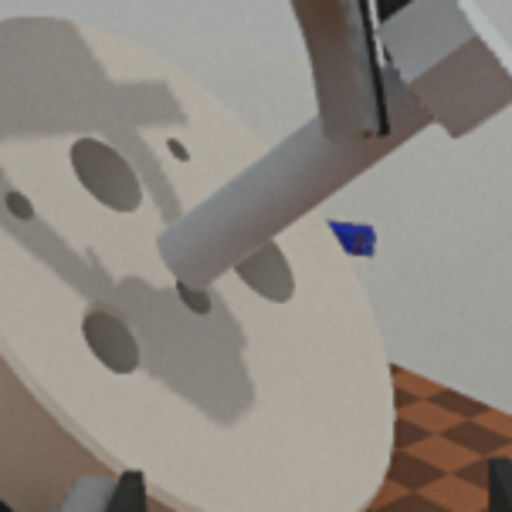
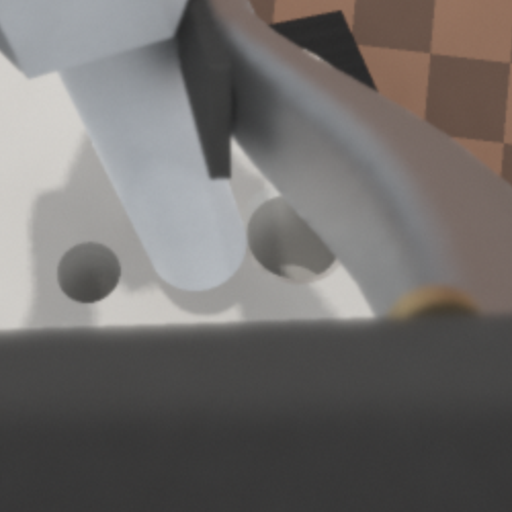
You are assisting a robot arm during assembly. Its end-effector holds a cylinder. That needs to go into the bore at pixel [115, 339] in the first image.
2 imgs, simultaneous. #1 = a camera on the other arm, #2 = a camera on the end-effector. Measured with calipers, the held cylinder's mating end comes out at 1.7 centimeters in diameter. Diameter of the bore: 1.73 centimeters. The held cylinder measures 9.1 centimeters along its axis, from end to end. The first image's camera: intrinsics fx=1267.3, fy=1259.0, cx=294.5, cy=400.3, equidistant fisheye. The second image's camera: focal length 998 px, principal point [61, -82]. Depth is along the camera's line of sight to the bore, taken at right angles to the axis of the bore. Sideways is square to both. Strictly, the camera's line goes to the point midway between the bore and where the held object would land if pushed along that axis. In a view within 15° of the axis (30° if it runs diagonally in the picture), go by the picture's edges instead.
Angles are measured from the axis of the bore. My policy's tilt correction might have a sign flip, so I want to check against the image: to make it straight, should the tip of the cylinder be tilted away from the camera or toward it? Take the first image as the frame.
The tip should be tilted away from the camera.
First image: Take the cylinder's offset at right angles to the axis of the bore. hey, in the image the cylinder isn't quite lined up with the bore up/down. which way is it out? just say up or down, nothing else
up
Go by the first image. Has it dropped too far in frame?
No
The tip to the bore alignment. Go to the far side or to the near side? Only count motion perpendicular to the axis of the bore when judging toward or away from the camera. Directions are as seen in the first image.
Near side
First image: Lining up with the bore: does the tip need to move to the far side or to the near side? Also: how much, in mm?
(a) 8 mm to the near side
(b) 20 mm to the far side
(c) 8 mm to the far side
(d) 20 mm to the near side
d
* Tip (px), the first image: [181, 261]
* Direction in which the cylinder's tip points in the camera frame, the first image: [-0.77, 0.51, 0.39]
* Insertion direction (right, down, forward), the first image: [-0.71, 0.48, 0.52]
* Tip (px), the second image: [197, 242]
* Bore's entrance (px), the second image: [293, 231]
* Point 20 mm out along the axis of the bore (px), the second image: [295, 173]
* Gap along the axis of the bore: 15 mm
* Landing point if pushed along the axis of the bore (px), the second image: [201, 283]
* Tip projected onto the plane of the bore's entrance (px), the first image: [140, 295]
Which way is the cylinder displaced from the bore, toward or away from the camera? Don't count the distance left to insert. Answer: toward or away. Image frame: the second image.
toward
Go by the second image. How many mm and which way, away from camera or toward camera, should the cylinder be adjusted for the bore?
11 mm away from the camera.
